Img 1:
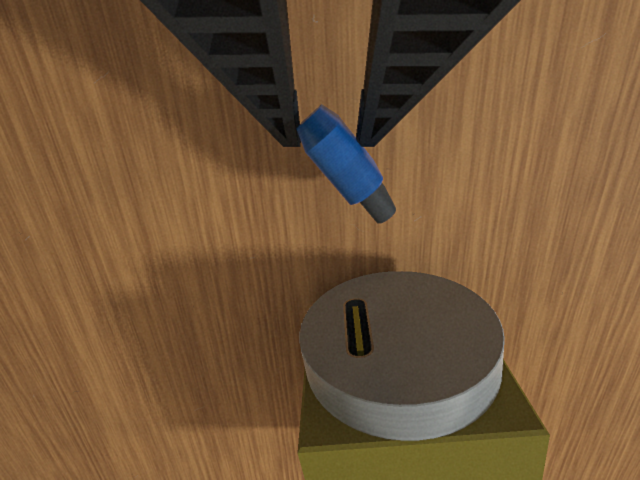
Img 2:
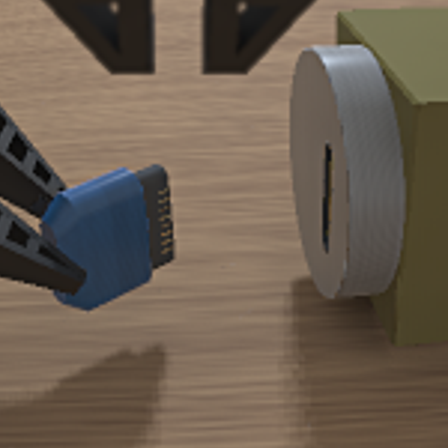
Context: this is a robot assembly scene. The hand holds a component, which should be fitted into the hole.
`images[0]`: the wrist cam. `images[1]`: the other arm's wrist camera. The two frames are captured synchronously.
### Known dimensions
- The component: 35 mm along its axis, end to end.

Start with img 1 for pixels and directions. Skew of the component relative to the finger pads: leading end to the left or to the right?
Right

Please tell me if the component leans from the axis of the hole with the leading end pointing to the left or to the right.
Right

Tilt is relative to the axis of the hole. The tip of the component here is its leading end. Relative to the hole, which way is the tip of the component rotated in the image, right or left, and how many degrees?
Right, 32 degrees

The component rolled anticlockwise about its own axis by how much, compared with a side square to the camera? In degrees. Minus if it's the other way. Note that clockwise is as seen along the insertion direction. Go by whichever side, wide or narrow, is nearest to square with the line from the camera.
-6

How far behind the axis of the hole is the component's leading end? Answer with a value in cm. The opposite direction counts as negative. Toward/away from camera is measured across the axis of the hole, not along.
+0.82

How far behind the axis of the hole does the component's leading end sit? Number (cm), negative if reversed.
+0.82

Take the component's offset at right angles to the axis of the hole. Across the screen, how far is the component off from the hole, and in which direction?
12.5 mm to the right

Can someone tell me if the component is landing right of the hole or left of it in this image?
It's landing right of it.
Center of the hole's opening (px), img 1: (357, 324)
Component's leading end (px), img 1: (381, 203)
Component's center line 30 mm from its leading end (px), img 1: (320, 128)
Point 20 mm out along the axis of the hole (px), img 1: (350, 276)
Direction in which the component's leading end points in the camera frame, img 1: [0.65, 0.71, 0.28]
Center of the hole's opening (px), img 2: (327, 198)
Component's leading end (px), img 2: (164, 213)
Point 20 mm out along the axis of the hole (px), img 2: (250, 204)
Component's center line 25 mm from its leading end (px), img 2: (86, 248)
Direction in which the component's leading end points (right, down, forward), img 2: [0.81, -0.40, 0.44]
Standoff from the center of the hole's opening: 4.08 cm
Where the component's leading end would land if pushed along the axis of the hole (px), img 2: (314, 199)
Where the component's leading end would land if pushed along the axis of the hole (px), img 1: (390, 307)
